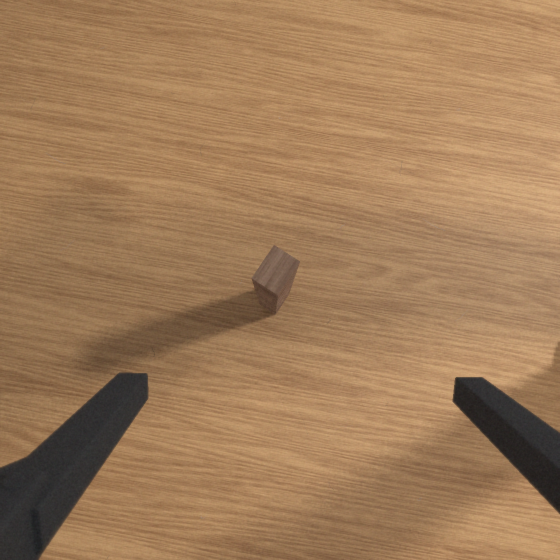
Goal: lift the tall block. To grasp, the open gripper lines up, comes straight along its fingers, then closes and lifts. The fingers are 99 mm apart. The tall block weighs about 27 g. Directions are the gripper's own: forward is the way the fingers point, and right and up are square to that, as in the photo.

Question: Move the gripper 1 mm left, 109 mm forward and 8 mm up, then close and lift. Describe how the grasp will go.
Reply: It's held firmly, and lifts cleanly.

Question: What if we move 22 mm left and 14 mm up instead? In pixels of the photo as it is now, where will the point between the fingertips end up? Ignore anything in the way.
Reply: (234, 345)

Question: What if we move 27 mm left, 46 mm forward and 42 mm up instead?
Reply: (232, 244)

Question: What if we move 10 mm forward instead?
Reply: (300, 374)
